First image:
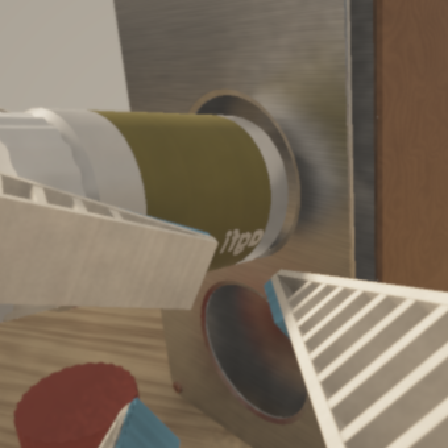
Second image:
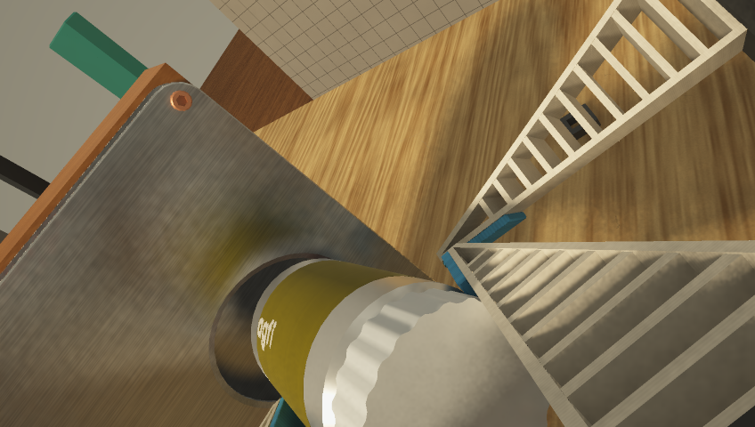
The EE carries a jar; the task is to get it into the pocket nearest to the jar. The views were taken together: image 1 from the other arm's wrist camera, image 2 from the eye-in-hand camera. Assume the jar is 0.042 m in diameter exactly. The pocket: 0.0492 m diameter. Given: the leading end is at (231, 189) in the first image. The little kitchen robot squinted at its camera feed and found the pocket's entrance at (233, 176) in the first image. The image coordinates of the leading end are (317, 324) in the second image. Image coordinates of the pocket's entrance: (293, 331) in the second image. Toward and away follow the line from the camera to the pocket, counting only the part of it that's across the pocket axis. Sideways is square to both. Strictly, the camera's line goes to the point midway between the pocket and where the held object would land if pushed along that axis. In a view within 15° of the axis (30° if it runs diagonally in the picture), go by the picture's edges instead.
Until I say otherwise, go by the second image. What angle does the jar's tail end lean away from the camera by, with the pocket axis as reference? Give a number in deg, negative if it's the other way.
-13.1
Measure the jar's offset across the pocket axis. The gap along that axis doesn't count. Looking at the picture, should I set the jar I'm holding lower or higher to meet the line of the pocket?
lower
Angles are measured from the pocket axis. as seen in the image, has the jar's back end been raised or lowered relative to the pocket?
it's been raised.
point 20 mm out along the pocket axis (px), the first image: (182, 194)
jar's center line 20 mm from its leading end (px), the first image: (182, 195)
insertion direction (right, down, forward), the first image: [0.75, -0.29, 0.60]
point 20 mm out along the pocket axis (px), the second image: (320, 360)
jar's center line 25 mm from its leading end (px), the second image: (349, 344)
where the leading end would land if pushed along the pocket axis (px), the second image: (307, 316)
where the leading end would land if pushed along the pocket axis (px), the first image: (249, 183)
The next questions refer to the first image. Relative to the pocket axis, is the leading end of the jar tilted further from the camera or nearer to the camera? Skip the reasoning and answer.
further
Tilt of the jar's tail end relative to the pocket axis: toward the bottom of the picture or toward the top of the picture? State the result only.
up
